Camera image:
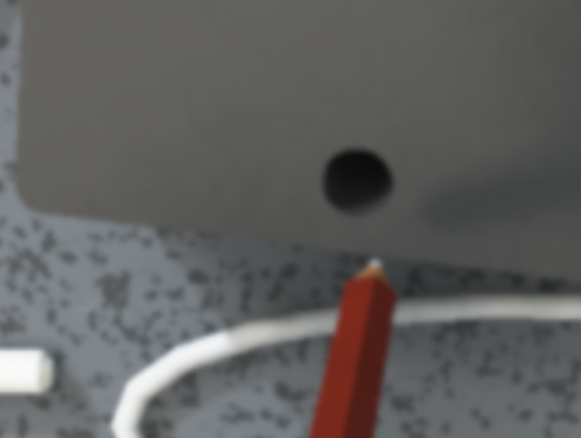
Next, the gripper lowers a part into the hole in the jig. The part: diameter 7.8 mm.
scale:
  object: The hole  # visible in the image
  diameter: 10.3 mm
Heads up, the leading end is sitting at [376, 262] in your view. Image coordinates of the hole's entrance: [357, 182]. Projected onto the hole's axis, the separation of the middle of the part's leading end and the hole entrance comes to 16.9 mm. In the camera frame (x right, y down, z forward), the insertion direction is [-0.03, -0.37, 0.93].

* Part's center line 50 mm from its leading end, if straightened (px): [349, 416]
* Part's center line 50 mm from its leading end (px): [344, 419]
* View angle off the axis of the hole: 18°
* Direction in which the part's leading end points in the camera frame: [-0.02, -0.38, 0.93]
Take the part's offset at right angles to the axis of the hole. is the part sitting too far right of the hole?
yes
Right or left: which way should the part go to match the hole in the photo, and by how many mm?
Left, 5 mm
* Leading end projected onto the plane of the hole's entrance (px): [383, 223]
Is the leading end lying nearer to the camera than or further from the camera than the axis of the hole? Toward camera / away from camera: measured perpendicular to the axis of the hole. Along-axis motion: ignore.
Further
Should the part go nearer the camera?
Yes
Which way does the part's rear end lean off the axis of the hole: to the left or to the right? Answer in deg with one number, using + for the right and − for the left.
-1
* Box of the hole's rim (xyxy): [321, 148, 393, 216]
